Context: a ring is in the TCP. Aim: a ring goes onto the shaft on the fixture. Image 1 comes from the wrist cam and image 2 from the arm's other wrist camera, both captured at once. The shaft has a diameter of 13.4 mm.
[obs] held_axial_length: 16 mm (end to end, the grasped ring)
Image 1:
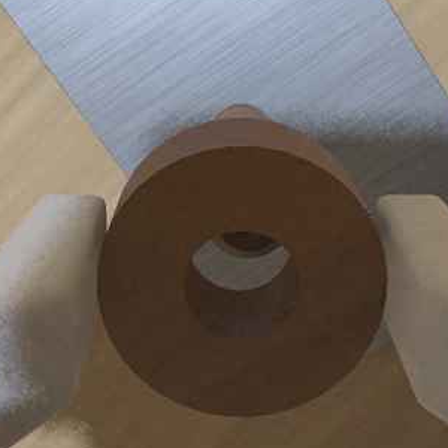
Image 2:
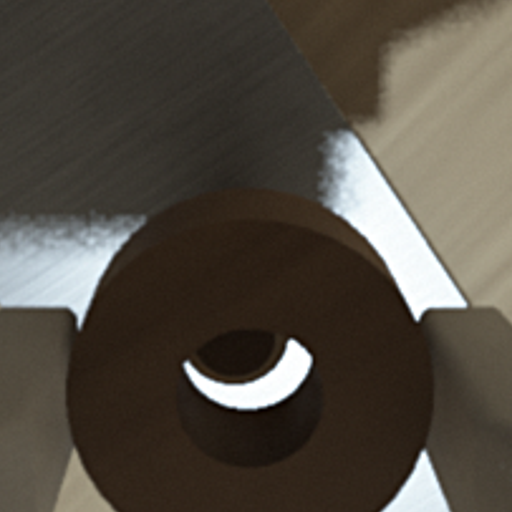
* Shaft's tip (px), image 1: (248, 220)
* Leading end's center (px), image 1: (239, 242)
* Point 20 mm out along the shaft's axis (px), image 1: (252, 271)
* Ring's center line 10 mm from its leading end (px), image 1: (241, 268)
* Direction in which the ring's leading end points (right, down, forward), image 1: [0.00, -0.24, 0.97]
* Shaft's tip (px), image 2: (234, 338)
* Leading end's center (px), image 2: (247, 346)
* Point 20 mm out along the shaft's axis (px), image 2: (235, 403)
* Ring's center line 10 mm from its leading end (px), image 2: (248, 378)
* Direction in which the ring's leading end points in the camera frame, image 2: [0.00, -0.23, 0.97]
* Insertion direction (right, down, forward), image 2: [0.00, -0.23, 0.97]
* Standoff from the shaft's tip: 6.1 mm
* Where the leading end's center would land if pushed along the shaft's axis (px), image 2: (246, 329)
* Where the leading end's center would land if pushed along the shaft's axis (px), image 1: (239, 228)

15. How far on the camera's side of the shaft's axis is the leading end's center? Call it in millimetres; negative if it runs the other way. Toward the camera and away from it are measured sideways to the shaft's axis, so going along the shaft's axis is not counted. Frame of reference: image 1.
-1.1

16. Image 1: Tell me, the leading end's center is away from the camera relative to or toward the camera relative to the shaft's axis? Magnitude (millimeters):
Away, 1.1 mm

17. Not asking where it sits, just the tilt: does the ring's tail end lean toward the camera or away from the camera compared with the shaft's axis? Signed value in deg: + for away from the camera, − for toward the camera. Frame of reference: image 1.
0

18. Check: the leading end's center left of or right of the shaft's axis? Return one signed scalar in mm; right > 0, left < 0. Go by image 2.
1.5

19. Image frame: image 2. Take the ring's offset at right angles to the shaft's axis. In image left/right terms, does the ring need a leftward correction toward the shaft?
Yes
